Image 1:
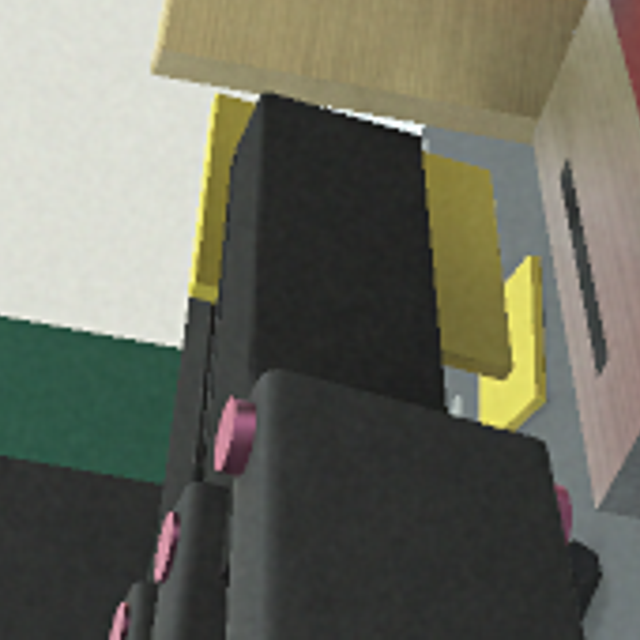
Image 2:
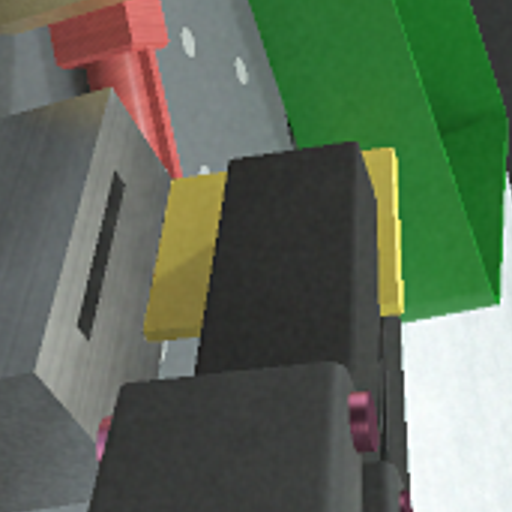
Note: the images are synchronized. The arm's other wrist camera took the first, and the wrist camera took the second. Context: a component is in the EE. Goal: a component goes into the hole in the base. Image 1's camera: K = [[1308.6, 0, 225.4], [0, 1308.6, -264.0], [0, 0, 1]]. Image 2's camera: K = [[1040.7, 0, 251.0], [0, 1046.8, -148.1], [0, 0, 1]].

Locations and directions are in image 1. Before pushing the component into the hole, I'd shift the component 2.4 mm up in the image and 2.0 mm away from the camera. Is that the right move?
Not yet. Swing the component's rear end 5° down in the image and 5° away from the camera, pivoting on its leading end. Then make that move, and slide it straight in.
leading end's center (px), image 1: (498, 268)
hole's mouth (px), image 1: (582, 259)
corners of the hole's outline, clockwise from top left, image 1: (568, 155), (608, 357), (597, 379), (559, 176)
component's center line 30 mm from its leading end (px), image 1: (221, 191)
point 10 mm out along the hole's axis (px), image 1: (489, 242)
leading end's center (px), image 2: (159, 255)
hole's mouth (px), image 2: (102, 249)
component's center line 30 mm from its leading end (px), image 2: (382, 225)
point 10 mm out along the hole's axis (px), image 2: (167, 234)
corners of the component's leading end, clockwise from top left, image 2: (170, 179), (175, 189), (147, 342), (141, 332)
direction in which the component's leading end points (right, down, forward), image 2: [-0.96, 0.20, 0.21]
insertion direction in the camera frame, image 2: [-0.91, 0.31, 0.27]
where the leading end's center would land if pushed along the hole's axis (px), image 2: (98, 269)
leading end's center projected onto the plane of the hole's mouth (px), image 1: (586, 284)
